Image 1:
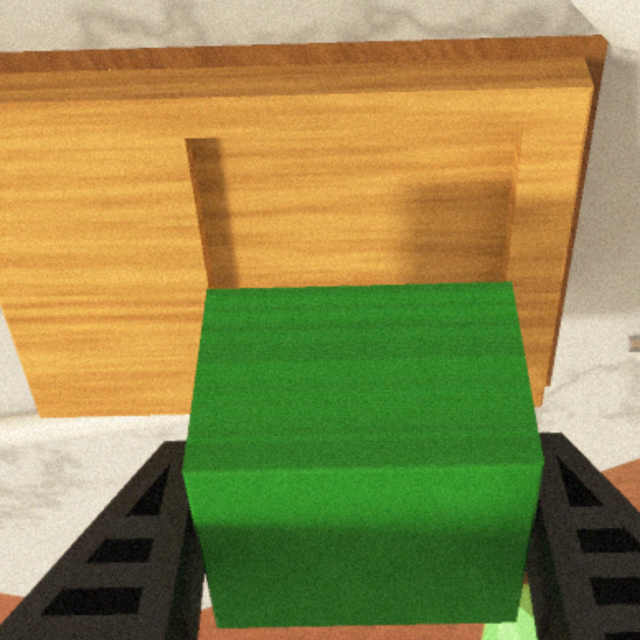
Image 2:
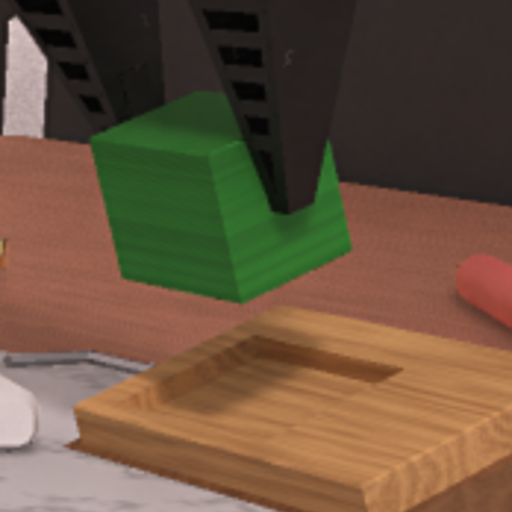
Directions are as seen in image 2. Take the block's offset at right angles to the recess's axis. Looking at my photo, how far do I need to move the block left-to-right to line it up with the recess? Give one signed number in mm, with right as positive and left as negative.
-0.7 mm
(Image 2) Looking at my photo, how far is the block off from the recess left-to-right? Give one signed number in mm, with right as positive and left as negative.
+0.7 mm
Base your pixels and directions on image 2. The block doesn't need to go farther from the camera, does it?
No, it doesn't.
